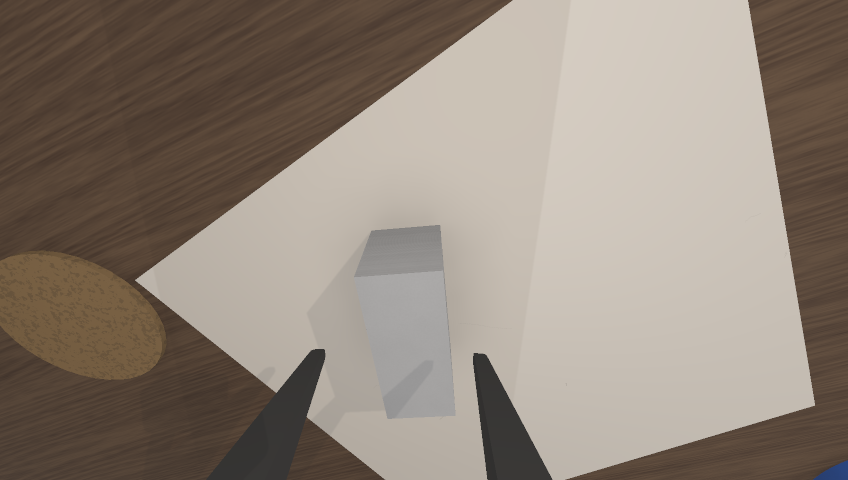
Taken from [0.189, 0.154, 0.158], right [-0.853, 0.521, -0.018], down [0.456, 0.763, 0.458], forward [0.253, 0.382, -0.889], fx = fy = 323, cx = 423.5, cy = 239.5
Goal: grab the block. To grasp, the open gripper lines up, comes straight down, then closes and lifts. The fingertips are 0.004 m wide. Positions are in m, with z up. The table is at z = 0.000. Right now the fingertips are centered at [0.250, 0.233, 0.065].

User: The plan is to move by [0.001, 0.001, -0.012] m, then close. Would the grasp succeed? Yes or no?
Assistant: No

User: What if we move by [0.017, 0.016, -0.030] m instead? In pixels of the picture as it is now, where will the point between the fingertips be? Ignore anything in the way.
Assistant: [393, 341]

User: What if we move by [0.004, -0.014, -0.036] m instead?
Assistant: [383, 280]

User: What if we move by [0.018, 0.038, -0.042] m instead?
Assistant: [415, 350]

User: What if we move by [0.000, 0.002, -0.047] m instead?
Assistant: [408, 288]
